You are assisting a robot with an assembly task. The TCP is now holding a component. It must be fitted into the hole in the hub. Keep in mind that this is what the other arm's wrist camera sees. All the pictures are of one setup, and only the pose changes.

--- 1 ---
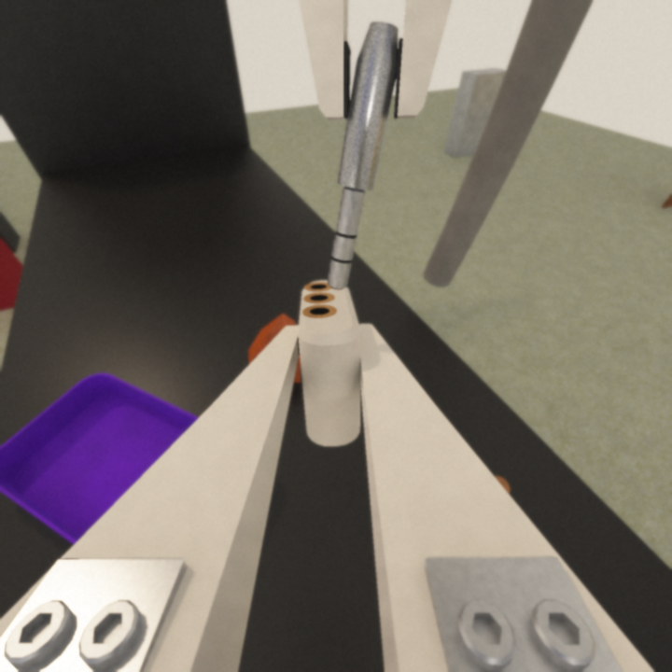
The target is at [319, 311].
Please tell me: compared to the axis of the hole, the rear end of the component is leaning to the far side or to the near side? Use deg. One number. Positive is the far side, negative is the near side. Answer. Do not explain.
-3

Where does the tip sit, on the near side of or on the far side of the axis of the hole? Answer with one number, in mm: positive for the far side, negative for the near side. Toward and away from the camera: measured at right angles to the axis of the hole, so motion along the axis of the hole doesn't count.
0.6

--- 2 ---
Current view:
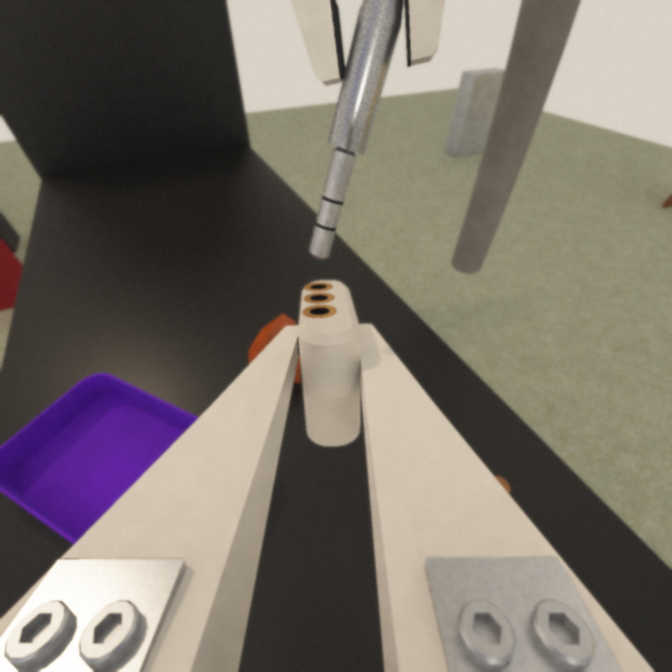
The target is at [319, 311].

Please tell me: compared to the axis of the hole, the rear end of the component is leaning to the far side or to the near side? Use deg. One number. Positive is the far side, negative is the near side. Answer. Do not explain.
-5

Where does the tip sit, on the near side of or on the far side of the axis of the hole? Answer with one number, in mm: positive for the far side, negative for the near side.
1.7

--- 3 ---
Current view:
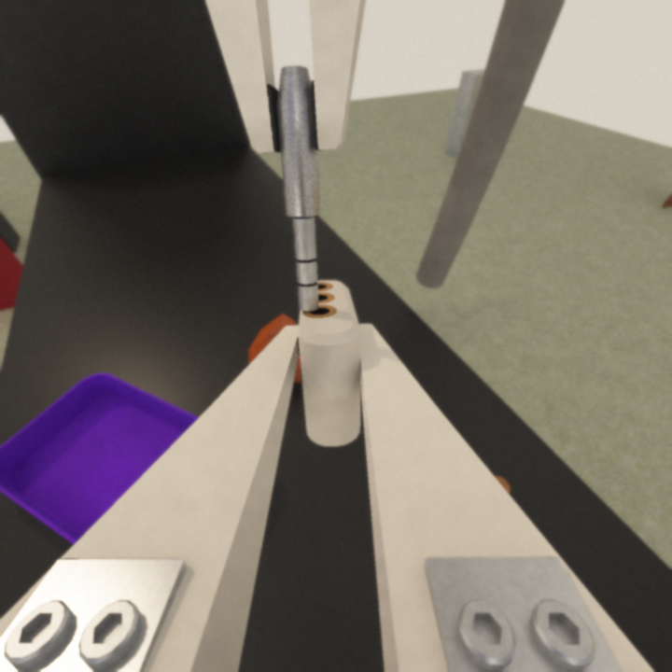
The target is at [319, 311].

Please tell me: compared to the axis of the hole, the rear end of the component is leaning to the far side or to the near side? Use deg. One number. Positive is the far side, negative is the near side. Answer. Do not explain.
0

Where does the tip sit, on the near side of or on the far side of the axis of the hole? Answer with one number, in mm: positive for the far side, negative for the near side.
1.2

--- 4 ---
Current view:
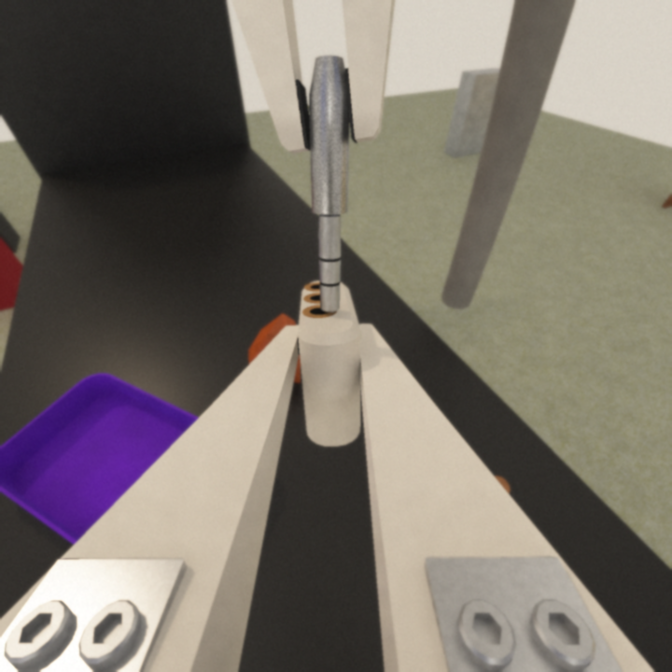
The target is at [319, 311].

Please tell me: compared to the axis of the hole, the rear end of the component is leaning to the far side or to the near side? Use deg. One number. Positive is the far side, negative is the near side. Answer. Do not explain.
-1

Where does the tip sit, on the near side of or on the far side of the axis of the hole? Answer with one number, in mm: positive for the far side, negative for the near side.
-1.9

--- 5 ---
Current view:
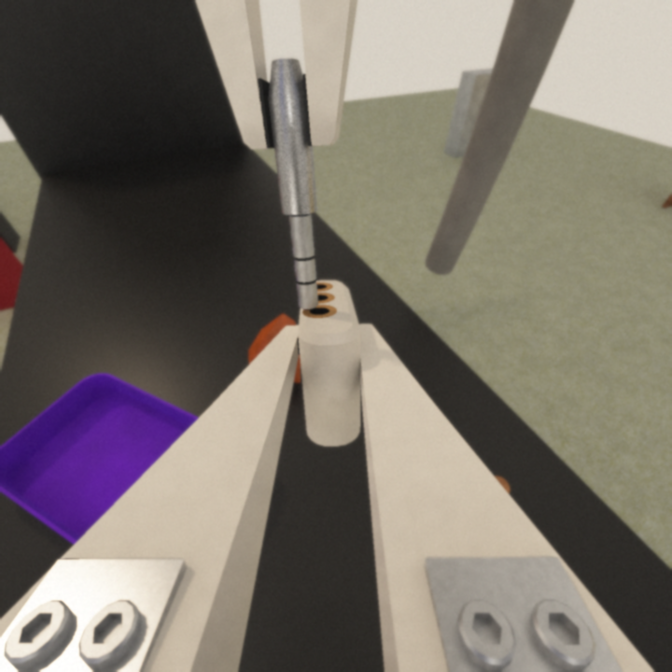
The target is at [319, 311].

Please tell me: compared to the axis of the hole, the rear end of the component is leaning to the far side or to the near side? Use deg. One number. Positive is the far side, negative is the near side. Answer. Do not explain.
-2

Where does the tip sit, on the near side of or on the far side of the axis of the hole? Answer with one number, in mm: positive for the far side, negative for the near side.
1.0

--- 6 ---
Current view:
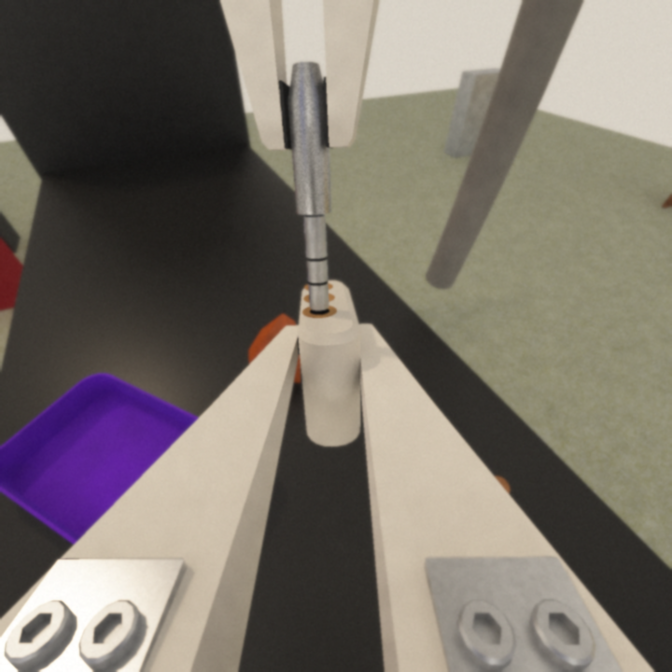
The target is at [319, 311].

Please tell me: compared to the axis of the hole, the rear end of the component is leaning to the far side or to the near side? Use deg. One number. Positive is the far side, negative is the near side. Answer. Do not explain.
0

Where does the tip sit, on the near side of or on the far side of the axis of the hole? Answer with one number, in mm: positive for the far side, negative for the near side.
0.0
